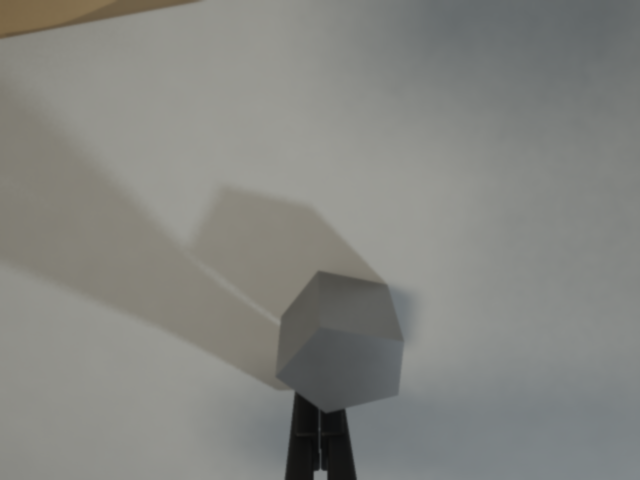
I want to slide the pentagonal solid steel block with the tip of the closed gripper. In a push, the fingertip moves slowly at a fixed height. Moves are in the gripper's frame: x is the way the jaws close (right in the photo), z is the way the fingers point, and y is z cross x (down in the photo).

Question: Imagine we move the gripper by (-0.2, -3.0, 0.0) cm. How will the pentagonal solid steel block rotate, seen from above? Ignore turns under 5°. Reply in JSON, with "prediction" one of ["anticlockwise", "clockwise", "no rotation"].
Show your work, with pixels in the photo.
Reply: The push goes from (318, 404) to (309, 345).
In the photo, it goes mostly up.
The center of mass is at (341, 340). Projected to the push's height, it's at (340, 332).
The push's line passes left of the center of mass.
Pushing up, left of the center of mass, turns it clockwise.
Answer: {"prediction": "clockwise"}
